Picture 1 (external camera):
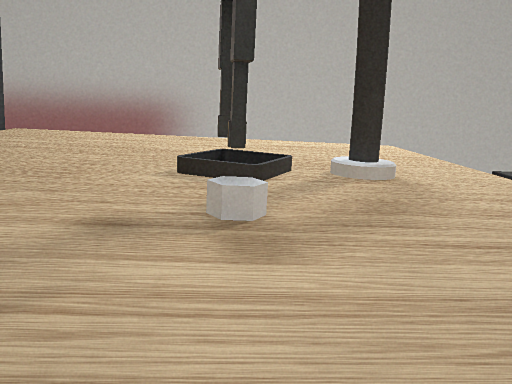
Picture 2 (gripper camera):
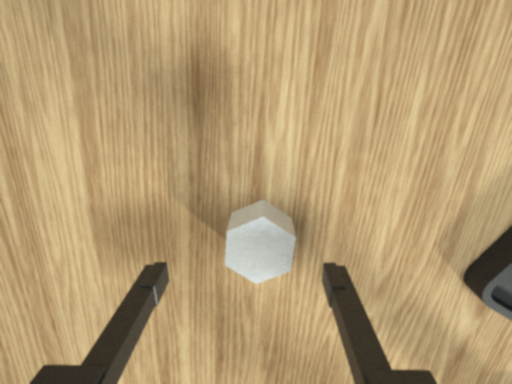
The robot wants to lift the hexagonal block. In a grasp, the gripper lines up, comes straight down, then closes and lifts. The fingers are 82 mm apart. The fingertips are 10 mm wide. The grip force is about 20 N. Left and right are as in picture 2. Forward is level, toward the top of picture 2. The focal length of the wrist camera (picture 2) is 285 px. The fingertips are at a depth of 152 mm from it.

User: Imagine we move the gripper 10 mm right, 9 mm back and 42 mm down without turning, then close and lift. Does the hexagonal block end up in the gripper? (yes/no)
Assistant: yes

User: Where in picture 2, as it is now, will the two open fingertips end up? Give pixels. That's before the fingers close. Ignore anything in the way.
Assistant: (204, 244) and (324, 244)

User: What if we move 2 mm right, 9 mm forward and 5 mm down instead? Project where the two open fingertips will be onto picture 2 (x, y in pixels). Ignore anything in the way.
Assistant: (173, 252) and (325, 252)

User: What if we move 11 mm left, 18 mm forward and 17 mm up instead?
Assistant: (128, 262) and (308, 263)

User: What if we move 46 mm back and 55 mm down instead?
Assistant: (197, 277) and (303, 278)

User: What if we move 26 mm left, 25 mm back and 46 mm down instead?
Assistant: (156, 261) and (269, 261)

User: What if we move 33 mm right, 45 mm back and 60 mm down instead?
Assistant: (240, 272) and (345, 273)

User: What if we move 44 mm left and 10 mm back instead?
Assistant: (91, 284) and (240, 285)

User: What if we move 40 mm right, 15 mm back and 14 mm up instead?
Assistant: (240, 314) and (405, 316)

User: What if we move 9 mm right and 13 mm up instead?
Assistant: (179, 287) and (346, 288)
